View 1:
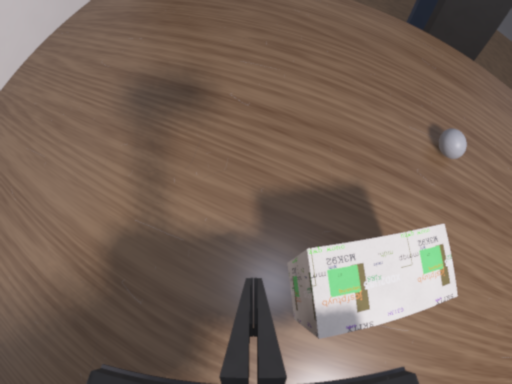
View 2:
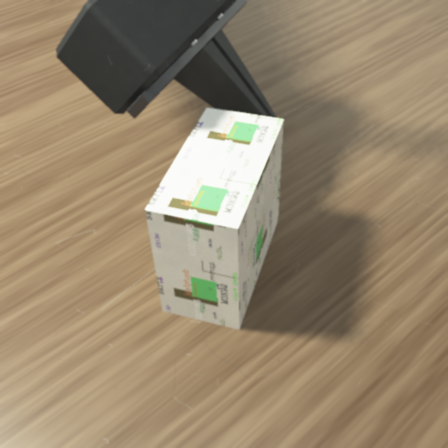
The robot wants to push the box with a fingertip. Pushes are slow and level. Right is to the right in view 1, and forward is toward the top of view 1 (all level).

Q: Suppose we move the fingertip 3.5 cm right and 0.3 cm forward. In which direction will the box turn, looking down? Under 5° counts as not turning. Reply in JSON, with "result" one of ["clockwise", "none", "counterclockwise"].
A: {"result": "none"}

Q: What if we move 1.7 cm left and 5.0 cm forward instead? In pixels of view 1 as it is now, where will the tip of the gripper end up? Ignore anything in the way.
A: [225, 200]

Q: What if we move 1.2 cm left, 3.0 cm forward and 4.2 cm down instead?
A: [237, 243]

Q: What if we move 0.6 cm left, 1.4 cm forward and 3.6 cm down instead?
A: [245, 265]

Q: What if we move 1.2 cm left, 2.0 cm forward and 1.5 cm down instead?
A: [235, 253]

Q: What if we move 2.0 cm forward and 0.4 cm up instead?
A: [253, 248]

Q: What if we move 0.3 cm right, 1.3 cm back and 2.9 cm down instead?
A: [258, 304]

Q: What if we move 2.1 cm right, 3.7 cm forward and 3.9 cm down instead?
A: [282, 234]
